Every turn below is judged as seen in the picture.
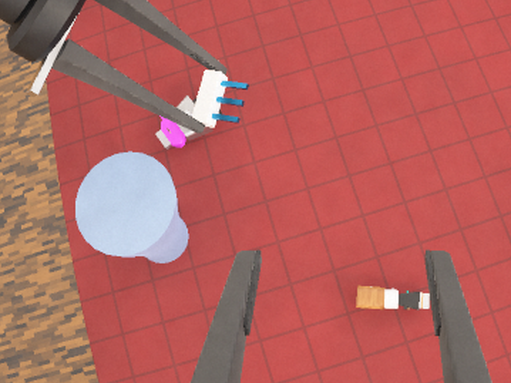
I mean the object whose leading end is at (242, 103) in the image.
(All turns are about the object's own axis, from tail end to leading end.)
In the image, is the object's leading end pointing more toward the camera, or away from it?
Toward
